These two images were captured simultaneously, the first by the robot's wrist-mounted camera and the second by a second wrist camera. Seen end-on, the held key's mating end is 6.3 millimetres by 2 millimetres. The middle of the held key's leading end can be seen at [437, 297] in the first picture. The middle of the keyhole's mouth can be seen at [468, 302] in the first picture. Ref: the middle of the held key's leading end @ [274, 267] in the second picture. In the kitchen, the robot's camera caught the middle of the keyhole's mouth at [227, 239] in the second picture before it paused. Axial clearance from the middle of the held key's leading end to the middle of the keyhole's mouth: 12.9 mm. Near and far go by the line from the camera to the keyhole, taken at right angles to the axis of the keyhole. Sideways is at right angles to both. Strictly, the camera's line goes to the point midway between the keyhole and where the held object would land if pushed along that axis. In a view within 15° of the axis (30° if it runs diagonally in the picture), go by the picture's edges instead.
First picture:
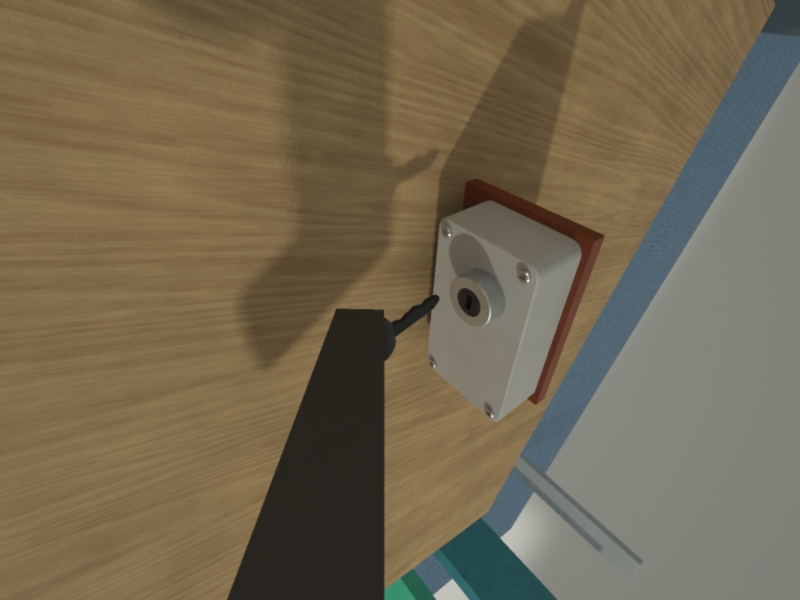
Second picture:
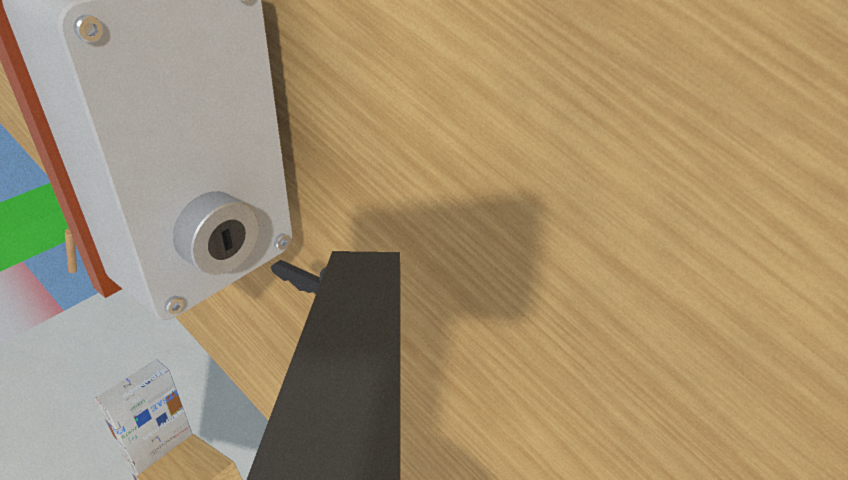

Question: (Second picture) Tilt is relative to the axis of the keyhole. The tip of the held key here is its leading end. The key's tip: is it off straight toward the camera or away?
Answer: Away, by 10°.
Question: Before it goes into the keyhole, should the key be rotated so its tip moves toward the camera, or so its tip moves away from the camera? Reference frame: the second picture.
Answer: It should be rotated so its tip moves toward the camera.
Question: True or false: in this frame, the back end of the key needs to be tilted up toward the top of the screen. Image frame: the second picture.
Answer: False
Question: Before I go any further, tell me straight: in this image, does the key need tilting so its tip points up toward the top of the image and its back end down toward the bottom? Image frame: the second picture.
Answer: Yes
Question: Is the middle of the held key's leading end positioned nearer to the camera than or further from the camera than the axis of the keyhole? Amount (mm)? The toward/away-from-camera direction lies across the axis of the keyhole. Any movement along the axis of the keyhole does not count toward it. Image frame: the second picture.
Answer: further, 7.6 mm
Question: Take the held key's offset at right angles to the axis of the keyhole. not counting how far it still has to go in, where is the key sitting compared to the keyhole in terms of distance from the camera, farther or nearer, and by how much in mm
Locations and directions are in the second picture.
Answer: farther, 7.6 mm
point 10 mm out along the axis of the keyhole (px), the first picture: [450, 312]
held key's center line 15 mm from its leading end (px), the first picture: [407, 318]
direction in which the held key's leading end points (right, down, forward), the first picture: [0.75, -0.53, 0.39]
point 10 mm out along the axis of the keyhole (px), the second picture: [250, 254]
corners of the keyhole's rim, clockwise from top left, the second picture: [221, 232], [228, 227], [233, 247], [225, 251]
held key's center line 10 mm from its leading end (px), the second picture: [296, 278]
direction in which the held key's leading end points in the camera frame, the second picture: [-0.75, -0.25, 0.61]
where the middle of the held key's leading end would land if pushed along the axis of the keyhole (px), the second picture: [244, 248]
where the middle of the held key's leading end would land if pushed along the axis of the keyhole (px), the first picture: [461, 284]
